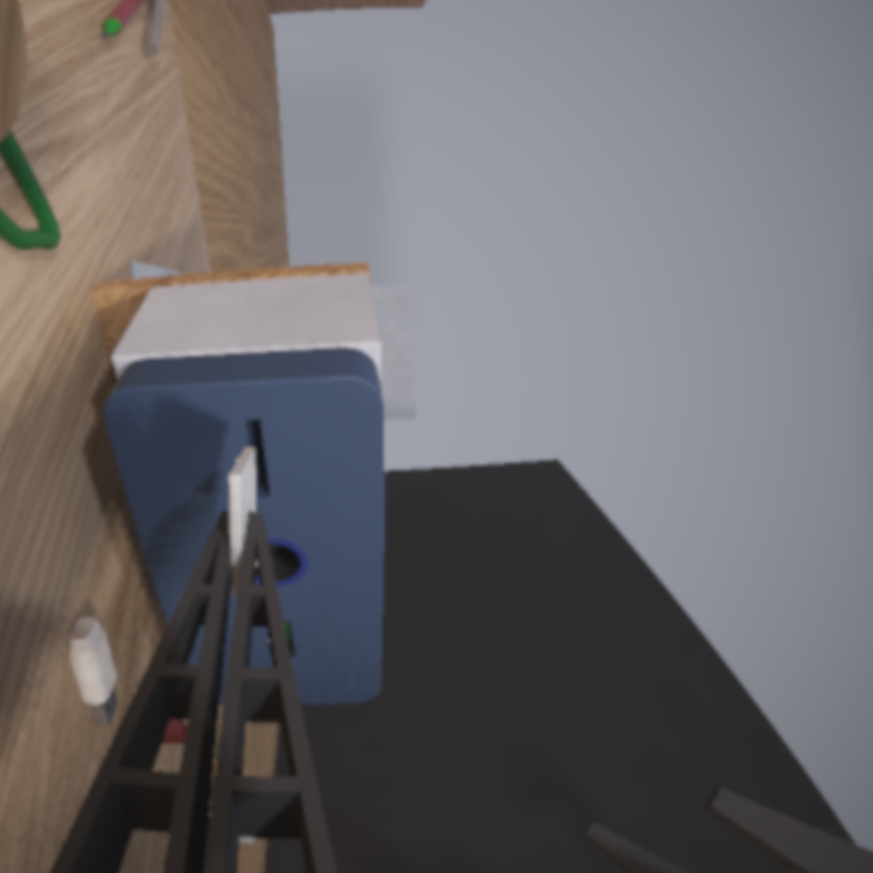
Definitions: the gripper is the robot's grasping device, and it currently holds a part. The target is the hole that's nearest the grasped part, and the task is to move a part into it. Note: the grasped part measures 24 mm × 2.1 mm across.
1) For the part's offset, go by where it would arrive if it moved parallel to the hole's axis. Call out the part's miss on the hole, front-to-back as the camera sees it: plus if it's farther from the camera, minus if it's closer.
-4 mm
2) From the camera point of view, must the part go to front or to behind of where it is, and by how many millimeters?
To behind, 4 mm
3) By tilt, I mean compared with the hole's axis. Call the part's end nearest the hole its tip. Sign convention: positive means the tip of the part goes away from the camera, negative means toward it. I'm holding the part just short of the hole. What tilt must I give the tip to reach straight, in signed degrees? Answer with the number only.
-27
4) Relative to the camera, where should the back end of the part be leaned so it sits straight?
Away from the camera
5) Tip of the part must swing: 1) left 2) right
1
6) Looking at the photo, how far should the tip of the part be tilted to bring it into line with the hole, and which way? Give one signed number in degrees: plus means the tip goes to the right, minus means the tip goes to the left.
-3°
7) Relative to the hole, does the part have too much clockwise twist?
Yes.
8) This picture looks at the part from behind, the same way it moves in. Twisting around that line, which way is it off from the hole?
Clockwise.
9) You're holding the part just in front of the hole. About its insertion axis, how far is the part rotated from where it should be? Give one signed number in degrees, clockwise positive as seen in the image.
+4°
